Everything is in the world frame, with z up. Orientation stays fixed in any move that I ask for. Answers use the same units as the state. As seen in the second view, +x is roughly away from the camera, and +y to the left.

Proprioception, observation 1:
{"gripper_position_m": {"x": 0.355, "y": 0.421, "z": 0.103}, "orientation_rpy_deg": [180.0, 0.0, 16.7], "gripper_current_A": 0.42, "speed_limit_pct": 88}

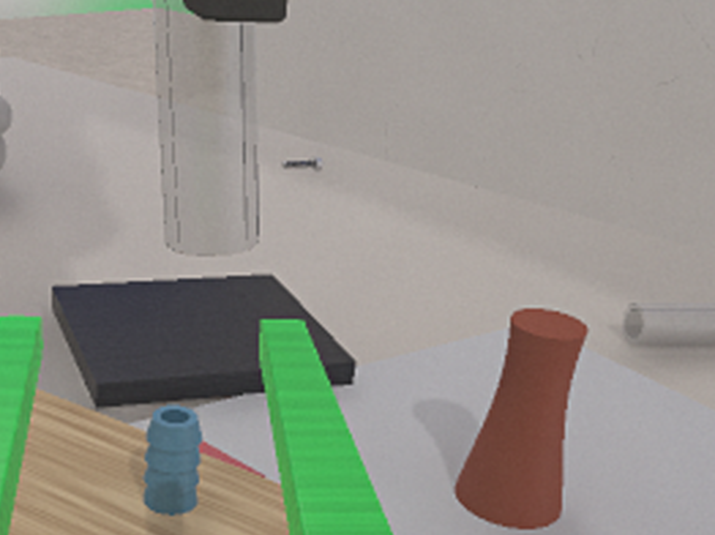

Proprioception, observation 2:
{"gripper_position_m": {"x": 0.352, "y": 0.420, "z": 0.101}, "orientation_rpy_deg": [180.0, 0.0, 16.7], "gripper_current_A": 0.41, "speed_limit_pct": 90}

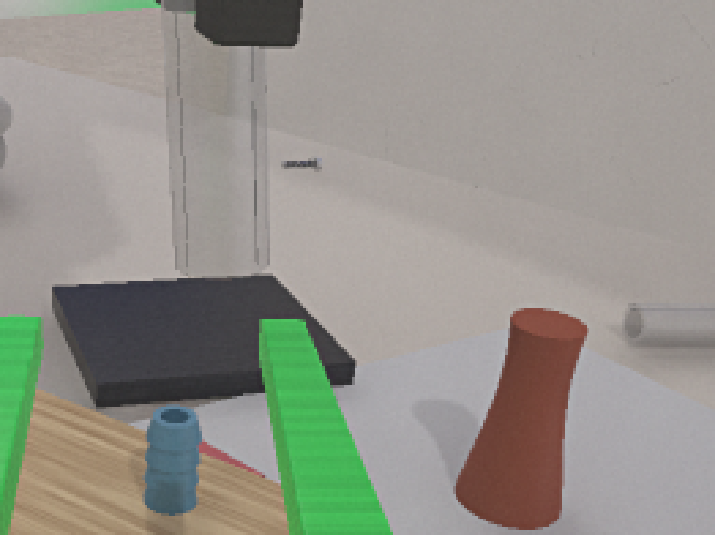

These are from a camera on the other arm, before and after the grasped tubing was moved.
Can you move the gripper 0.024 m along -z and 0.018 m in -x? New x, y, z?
{"x": 0.334, "y": 0.420, "z": 0.077}
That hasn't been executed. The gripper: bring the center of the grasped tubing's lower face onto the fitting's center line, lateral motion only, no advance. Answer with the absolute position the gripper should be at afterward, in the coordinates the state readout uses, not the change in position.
{"x": 0.360, "y": 0.425, "z": 0.101}
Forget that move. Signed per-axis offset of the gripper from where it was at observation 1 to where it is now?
{"x": -0.003, "y": -0.001, "z": -0.002}
